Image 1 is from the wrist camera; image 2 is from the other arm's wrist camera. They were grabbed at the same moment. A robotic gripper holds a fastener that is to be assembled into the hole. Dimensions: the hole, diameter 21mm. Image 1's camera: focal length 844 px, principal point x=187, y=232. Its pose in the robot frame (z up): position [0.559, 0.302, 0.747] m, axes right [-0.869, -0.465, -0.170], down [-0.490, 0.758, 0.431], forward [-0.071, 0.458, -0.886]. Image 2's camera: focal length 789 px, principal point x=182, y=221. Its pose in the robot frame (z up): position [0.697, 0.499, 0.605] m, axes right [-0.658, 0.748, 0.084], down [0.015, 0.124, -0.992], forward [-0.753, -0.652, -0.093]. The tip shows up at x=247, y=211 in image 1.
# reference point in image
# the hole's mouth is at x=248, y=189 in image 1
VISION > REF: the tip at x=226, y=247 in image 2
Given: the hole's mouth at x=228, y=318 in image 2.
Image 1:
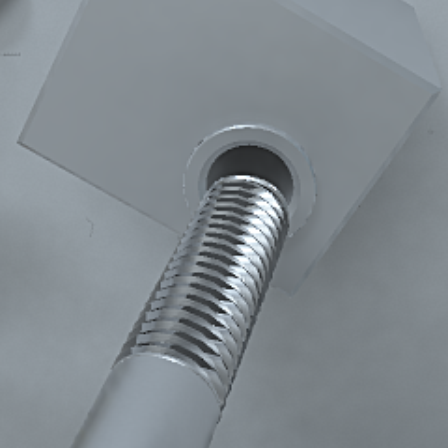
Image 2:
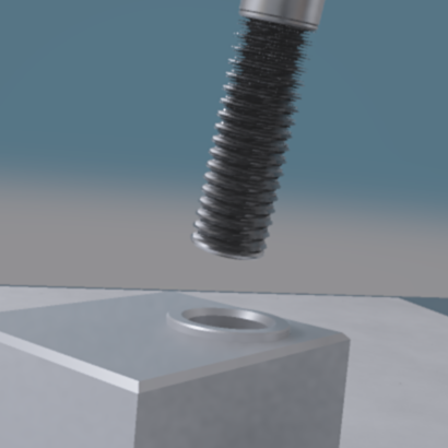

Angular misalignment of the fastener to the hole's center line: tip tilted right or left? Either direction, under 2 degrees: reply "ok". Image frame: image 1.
right

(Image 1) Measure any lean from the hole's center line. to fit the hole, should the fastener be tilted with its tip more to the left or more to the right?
left

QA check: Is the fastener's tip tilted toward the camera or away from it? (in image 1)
The tip is tilted 10° toward the camera.

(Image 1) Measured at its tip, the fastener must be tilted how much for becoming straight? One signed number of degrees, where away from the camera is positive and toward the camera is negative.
+10°

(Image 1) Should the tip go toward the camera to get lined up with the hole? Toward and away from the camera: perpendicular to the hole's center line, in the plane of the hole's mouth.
no

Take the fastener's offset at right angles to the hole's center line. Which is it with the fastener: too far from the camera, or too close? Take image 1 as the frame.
Too close to the camera, 2.5 mm.
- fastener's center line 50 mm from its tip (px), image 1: x=177, y=366
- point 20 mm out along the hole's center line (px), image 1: x=238, y=224
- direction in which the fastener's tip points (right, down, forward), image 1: [0.29, -0.55, 0.78]
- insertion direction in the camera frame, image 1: [0.17, -0.43, 0.89]
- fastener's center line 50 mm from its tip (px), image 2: x=270, y=52
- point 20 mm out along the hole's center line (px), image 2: x=235, y=240
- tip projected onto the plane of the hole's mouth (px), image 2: x=220, y=315
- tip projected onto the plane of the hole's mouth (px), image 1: x=255, y=180

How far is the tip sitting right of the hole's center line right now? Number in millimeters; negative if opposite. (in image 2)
-2.0

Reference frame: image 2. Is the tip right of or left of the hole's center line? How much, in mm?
left, 2.0 mm
